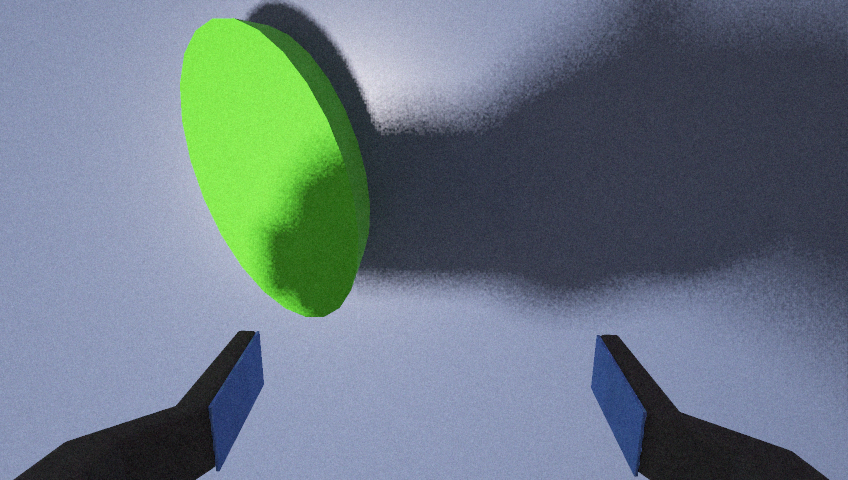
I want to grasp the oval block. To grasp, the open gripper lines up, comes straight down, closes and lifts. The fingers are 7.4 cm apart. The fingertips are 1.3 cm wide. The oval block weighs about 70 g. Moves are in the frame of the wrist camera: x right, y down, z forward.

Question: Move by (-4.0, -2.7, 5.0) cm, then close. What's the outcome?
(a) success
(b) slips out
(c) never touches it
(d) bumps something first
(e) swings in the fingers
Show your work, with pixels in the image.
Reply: Open fingertips: (178, 238) and (416, 241)
Their height above the table: 0.9 cm
Way in: clear.
The fingers overlap it by 2.2 cm from their tips.
Width at the pads: 3.4 cm
Once gripped, the pads press on it about 15° from head-on.
Weight: about 70 g
Center of mass: (287, 168), 2.4 cm horizontally from the middle of where it's gripped
The pads can hold that.
Answer: a

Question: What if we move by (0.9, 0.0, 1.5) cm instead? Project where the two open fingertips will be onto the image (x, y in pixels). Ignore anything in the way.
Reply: (317, 345) and (613, 348)

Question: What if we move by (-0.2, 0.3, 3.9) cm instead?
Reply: (291, 341) and (545, 343)
